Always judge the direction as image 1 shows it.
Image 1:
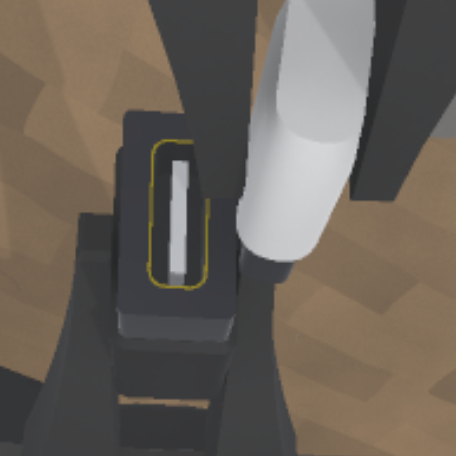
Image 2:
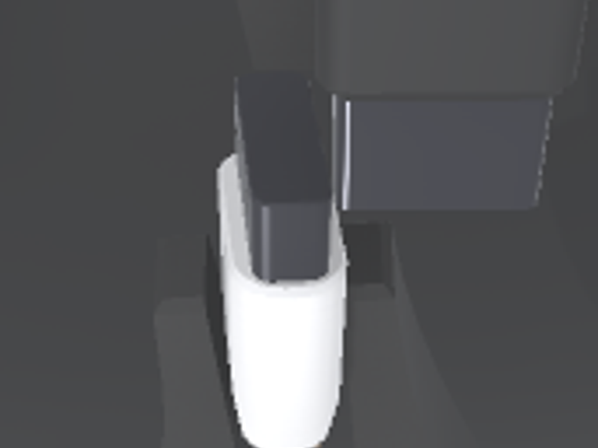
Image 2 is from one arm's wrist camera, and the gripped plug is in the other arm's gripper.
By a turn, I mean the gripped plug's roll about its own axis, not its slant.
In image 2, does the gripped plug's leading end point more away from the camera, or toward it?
toward

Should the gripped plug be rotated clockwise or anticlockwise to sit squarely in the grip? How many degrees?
7° anticlockwise

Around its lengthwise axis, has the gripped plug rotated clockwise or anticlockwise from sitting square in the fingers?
clockwise
